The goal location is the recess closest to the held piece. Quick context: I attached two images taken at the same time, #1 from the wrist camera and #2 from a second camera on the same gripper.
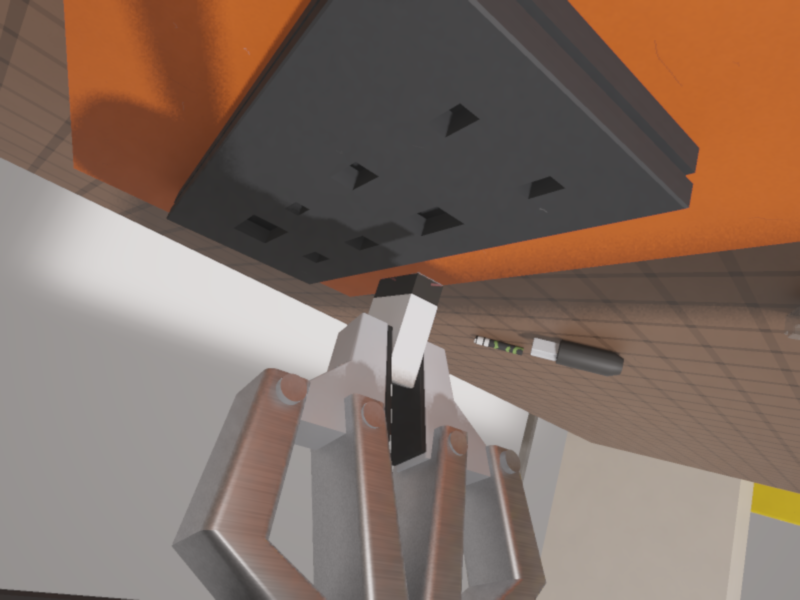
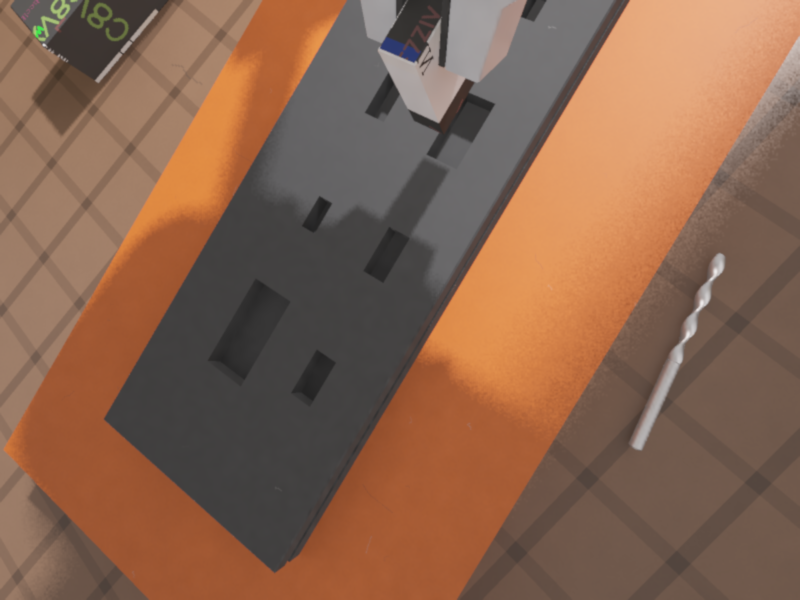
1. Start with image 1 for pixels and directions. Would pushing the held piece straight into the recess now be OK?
Yes. It's lined up and straight, so push it straight in.
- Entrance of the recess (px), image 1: (428, 222)
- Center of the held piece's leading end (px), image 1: (410, 281)
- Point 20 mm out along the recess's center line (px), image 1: (402, 302)
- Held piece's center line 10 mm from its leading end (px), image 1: (397, 323)
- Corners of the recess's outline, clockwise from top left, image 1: (394, 221), (437, 206), (464, 224), (420, 236)
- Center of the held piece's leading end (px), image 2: (449, 93)
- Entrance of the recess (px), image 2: (460, 129)
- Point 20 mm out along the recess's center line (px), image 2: (442, 78)
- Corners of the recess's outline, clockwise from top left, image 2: (464, 90), (495, 103), (456, 169), (426, 154)
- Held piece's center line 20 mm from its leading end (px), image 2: (426, 24)
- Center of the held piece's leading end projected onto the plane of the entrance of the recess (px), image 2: (461, 129)
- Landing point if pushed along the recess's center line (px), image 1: (429, 223)
